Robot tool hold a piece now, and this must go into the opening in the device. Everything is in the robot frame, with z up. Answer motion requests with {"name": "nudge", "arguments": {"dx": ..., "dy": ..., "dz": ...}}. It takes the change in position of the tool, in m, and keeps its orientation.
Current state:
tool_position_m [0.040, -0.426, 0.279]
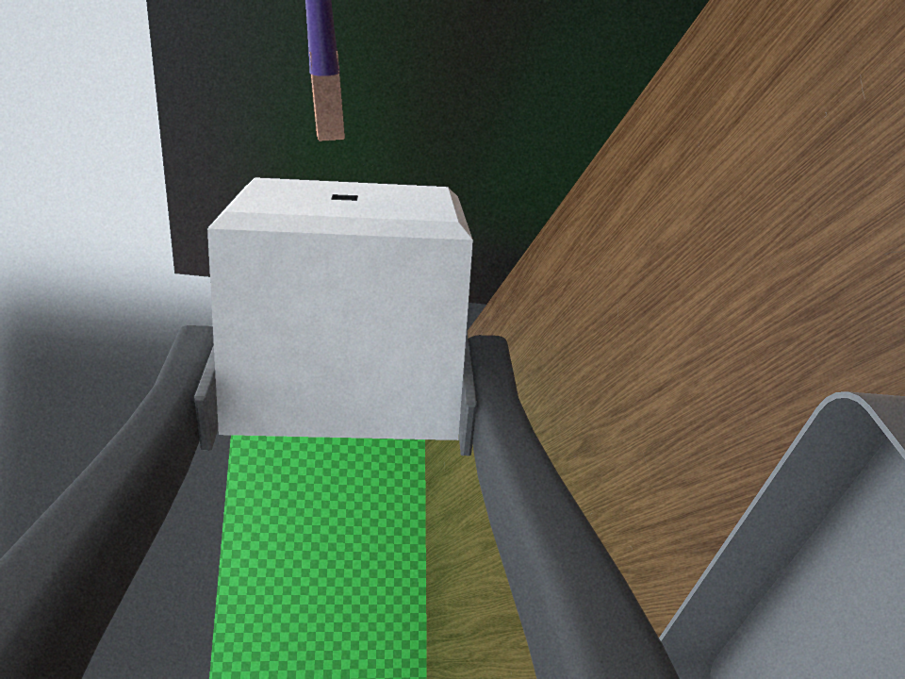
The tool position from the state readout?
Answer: [0.040, -0.426, 0.279]
